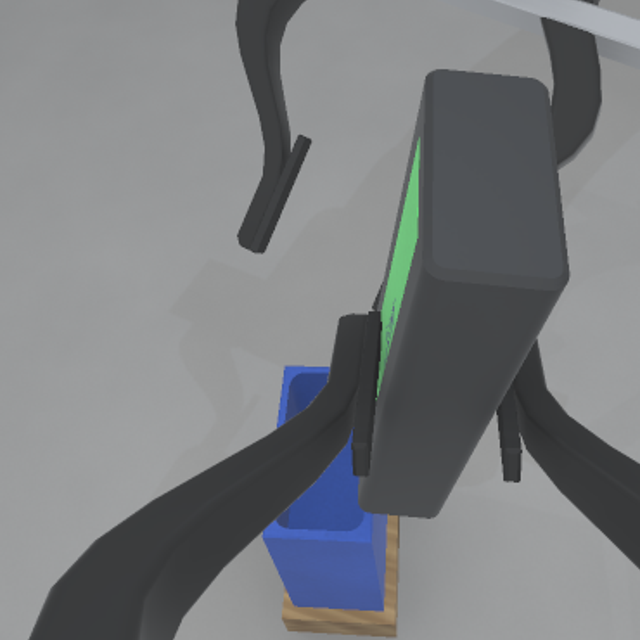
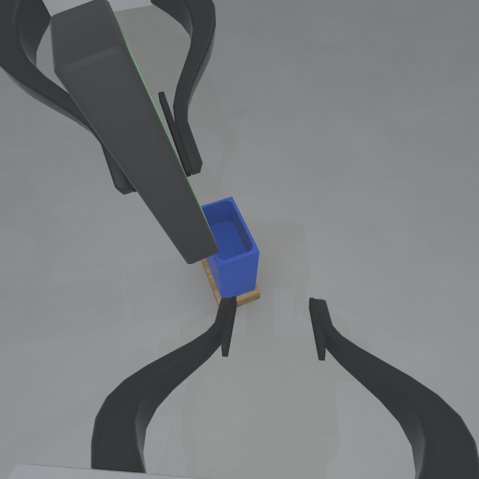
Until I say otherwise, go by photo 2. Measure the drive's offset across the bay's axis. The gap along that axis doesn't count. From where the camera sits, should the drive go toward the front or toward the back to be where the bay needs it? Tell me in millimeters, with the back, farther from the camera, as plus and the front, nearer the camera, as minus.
+3.7 mm
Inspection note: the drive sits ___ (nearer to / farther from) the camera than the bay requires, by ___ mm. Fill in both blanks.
Nearer to, 3.7 mm
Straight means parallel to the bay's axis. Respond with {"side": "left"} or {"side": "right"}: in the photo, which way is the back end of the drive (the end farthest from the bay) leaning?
{"side": "left"}
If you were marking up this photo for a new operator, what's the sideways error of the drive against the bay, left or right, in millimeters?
Left, 15.0 mm
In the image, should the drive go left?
No
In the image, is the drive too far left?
Yes
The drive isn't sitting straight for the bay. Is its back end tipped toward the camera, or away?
Away
